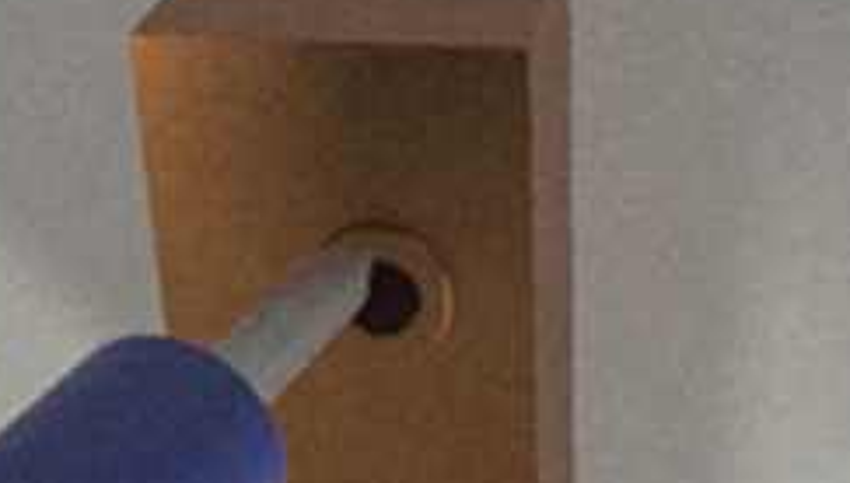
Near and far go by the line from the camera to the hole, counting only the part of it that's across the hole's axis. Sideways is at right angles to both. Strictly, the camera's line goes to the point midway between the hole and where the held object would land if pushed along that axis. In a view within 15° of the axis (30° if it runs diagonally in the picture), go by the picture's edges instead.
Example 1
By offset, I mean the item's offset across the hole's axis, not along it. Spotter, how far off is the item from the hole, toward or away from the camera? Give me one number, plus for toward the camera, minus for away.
+5.4 mm

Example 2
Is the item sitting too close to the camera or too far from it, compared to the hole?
Too close

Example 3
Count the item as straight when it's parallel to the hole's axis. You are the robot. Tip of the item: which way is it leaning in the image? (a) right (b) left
a

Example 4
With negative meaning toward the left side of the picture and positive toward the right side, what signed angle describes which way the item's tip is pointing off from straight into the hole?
+10.5°

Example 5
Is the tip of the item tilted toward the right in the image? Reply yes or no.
yes

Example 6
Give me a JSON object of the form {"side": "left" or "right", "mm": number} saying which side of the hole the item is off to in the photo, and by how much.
{"side": "left", "mm": 2.0}

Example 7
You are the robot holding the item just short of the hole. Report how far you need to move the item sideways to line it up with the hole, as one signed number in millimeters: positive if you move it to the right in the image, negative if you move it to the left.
+2.0 mm

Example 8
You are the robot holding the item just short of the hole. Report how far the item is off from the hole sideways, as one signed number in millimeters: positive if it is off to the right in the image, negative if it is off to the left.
-2.0 mm
